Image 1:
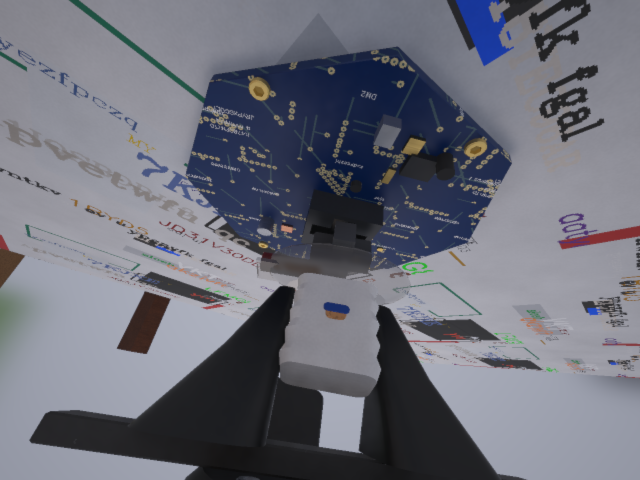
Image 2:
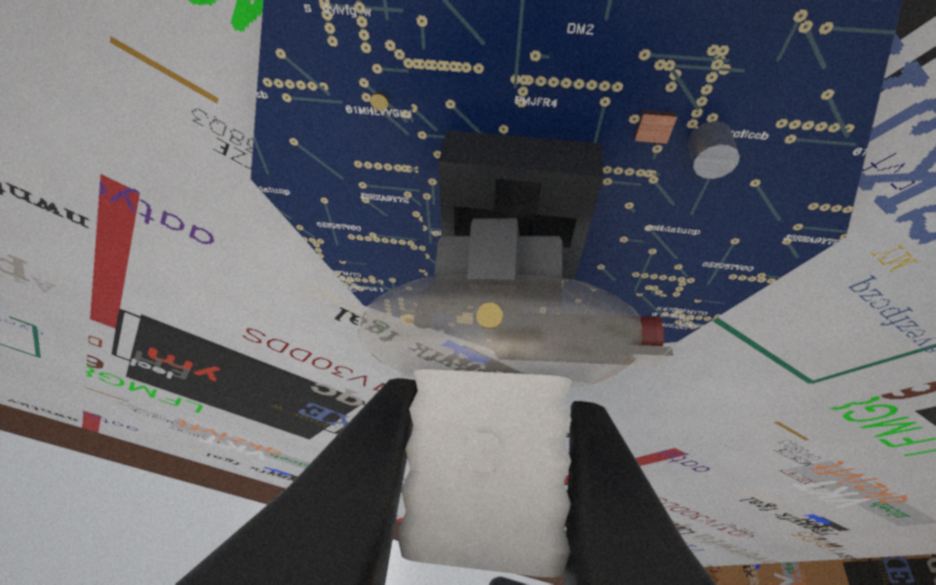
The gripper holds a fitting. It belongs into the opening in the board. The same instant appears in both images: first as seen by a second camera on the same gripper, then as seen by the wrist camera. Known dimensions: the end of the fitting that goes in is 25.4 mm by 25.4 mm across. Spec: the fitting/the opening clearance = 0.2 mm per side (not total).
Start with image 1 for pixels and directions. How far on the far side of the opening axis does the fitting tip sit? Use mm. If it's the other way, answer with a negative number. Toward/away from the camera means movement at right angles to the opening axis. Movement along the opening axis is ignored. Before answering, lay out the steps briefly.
Image 1: leading end at (341, 243), opening at (337, 235)
Image 2: leading end at (501, 244), opening at (513, 227)
Let g be the gap along the axis, d the offset away from image 1's camera, and s the offset to the right in image 1
s ≈ 2.3 mm
In image 1 it looks 3.4 mm out along the axis: 0.87 g + 0.5 d - 0.01 s = 3.4
In image 2 it looks 3.8 mm out along the axis: 0.71 g - 0.7 d + 0.13 s = 3.8
Solving: g = 4.3 mm, d = -0.6 mm
So: -0.6
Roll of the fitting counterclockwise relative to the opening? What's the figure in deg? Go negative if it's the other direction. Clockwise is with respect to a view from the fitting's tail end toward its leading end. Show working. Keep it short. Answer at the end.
Across its leading end, its midline runs from (315, 238) to (367, 247)
Matched to the opening, that would run from (316, 236) to (366, 250)
So it's rolled about 8° counterclockwise
So: 8
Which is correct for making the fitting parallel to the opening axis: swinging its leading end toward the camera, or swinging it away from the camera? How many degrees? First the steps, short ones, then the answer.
If it were straight, the fitting would be seen about 62° from end-on
It's seen about 42° from end-on
Its tail end leans 62 - 42 = 20° toward the camera, so its leading end points away from the camera
So: toward, 20°
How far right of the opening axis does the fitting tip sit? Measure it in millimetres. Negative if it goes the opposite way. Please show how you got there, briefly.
Leading end at (341, 243), opening at (337, 235)
Gap along the axis ≈ 4.3 mm
Pushed straight in, it lands at (342, 235)
Its miss has a component of 5.0 px right
Scale that way ≈ 2.16 px/mm
Offset = 5.0 / 2.16 = 2.3 mm
So: 2.3
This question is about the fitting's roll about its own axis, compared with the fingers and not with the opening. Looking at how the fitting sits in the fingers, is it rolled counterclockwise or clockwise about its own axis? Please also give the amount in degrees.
counterclockwise, 7°
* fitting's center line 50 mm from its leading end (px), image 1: (329, 349)
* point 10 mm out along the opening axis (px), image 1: (335, 254)
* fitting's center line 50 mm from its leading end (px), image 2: (486, 500)
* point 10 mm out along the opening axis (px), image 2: (509, 262)
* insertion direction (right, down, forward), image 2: [0.14, -0.78, 0.61]
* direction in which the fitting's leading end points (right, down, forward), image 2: [0.07, -0.94, 0.32]
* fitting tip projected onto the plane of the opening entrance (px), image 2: (502, 230)
